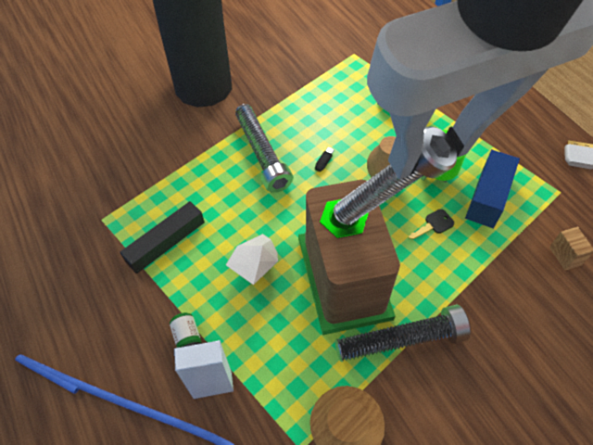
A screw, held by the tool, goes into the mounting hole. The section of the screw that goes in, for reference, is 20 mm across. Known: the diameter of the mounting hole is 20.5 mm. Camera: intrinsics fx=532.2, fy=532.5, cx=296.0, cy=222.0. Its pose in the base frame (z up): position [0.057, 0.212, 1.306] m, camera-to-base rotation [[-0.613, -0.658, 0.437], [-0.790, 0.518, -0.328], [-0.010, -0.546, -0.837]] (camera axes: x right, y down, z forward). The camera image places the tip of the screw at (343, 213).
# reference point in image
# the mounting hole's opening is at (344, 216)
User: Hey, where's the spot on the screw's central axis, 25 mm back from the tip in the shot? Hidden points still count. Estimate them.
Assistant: (361, 201)

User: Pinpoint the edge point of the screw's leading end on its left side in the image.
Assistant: (334, 209)

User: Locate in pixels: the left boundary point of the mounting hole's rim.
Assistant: (331, 215)

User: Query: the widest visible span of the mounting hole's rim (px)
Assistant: 25 px

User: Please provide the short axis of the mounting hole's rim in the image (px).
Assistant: 21 px

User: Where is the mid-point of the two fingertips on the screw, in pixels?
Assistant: (428, 156)

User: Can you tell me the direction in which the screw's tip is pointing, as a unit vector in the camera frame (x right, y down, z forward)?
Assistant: [-0.47, 0.36, 0.80]

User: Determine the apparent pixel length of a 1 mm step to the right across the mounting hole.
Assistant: 1.2

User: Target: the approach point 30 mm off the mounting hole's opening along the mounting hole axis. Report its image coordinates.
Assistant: (346, 194)

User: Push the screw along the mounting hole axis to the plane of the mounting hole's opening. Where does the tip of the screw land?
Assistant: (343, 218)

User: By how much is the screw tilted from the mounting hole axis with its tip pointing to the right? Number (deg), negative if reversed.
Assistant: -30

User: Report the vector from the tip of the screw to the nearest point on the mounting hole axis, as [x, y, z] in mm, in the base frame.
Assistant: [0.4, -1.3, 0.0]

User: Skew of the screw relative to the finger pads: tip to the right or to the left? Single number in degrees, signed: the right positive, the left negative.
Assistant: -23

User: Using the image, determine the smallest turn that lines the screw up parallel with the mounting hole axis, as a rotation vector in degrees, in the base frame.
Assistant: [-18, 24, 0]

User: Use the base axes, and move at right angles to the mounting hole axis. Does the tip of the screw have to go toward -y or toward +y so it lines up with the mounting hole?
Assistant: -y

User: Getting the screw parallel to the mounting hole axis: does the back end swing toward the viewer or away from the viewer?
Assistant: Away

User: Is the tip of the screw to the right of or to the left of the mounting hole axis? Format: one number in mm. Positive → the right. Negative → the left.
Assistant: -0.7

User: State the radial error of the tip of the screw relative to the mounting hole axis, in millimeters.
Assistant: 1.4 mm
